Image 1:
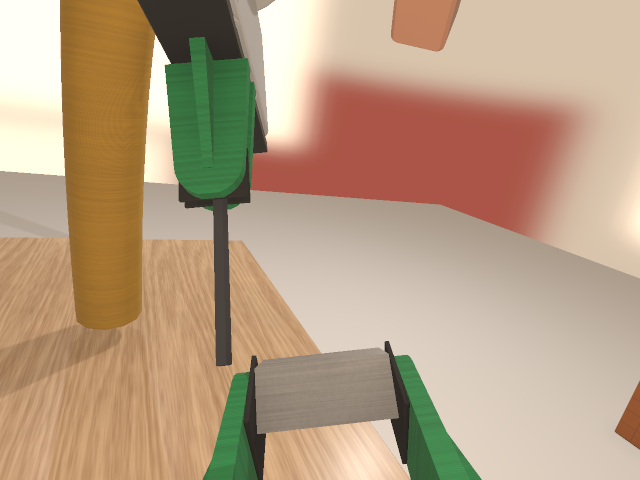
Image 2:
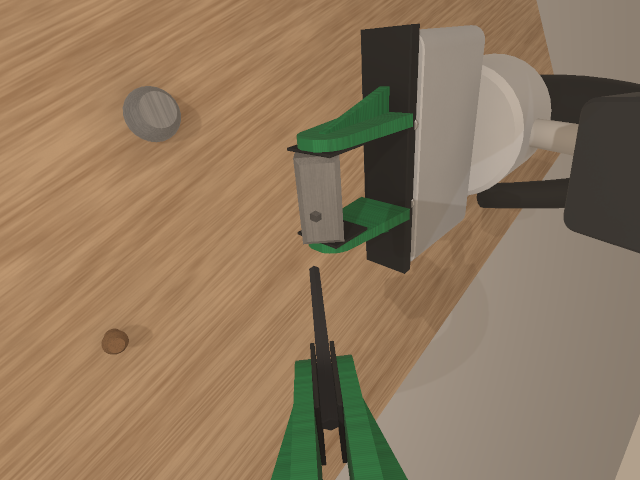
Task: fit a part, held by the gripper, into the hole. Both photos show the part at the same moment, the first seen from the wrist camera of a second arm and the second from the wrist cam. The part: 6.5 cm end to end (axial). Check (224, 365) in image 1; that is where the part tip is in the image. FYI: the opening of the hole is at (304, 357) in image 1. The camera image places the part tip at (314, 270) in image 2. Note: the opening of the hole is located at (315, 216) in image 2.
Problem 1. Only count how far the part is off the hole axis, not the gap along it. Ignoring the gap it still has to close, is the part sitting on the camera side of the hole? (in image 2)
No

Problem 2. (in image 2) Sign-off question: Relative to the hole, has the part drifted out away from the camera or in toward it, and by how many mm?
Out away from the camera, 22 mm

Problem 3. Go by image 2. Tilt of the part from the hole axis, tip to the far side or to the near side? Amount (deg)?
Far side, 1°

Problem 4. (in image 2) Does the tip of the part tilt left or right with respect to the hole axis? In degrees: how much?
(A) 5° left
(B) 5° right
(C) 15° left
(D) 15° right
A

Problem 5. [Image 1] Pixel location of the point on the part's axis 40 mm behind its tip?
(220, 226)

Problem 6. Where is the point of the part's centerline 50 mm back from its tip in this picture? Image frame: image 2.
(325, 372)

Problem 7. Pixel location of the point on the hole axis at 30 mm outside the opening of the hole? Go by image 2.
(313, 261)

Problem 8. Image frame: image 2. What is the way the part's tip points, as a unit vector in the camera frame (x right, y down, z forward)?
[-0.07, -0.46, 0.89]

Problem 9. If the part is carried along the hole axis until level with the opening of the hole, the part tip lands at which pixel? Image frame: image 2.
(314, 269)

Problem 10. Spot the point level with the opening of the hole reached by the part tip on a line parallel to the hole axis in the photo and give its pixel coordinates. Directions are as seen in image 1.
(224, 366)

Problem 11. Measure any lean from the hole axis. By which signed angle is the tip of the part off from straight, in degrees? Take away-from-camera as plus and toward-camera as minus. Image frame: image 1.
+5°
